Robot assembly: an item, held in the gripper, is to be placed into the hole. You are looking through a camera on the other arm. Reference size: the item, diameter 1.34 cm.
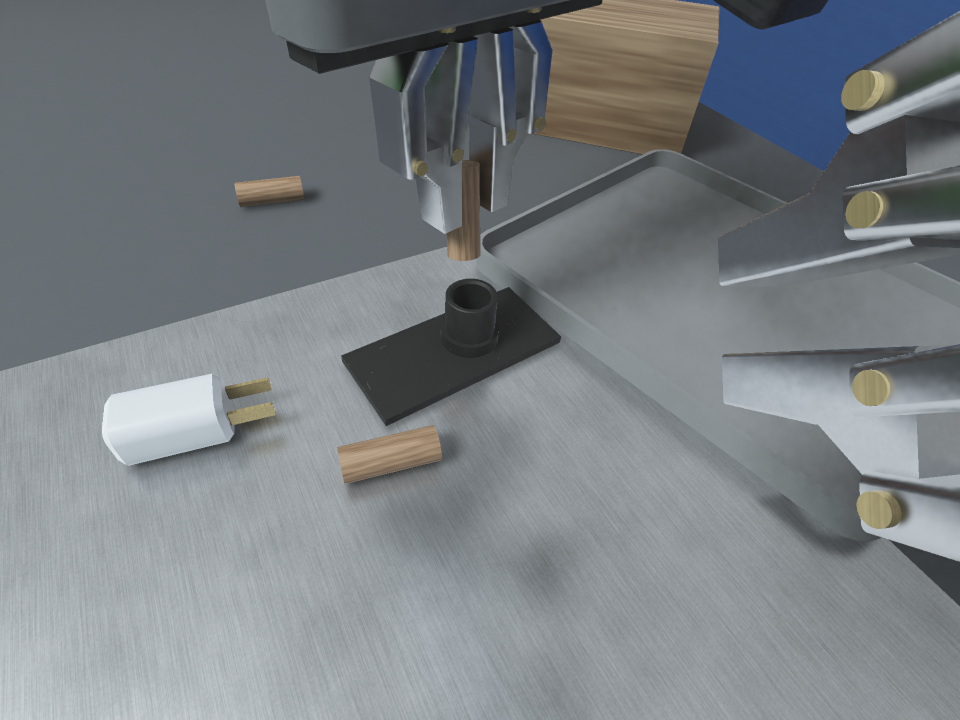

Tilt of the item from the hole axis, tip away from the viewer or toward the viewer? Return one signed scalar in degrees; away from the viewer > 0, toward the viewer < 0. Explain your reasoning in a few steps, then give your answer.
If it were straight, the item would be seen about 53° from end-on
It's seen about 70° from end-on
Its top leans 70 - 53 = 17° away from the viewer, so its tip points toward the viewer
So: -17
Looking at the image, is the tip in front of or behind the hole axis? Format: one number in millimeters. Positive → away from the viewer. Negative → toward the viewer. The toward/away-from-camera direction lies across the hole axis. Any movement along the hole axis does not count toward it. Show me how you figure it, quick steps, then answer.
Tip at [464, 254], hole at [471, 294]
Gap along the axis ≈ 15.3 mm
Pushed straight in, it lands at [462, 284]
Its miss has a component of 9.7 px away from the viewer
Scale that way ≈ 1.55 px/mm
Offset = 9.7 / 1.55 = 6.3 mm
So: 6.3
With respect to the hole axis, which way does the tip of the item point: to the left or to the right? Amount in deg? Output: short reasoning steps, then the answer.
Tip at [464, 254]
20 mm back along its center line: [462, 205]
If it were straight, that would be at [466, 211]
The difference has a component of 4.0 px to the left
At about 2.63 px/mm, that's 4.0 / 2.63 = 1.5 mm
Its top leans asin(1.5 / 20) = 4° that way, so its tip points to the right
So: Right, 4 degrees
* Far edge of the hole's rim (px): [472, 282]
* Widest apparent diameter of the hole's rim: 39 px
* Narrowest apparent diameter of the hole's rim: 26 px
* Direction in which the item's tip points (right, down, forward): [0.02, 0.86, 0.51]
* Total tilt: 17 degrees
